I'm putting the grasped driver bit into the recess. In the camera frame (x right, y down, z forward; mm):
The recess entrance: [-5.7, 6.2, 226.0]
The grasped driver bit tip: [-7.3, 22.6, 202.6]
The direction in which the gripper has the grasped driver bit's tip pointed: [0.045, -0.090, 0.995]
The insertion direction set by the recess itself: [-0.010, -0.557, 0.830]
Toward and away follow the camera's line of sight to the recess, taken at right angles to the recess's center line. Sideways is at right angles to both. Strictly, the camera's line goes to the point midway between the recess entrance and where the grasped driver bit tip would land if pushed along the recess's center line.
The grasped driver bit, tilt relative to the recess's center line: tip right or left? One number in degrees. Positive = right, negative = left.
+4
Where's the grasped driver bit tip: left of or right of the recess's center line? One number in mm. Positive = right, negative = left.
-1.9
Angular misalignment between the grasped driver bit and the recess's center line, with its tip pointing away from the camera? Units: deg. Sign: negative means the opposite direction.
+29
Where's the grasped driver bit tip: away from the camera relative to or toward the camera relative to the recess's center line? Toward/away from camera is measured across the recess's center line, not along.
away
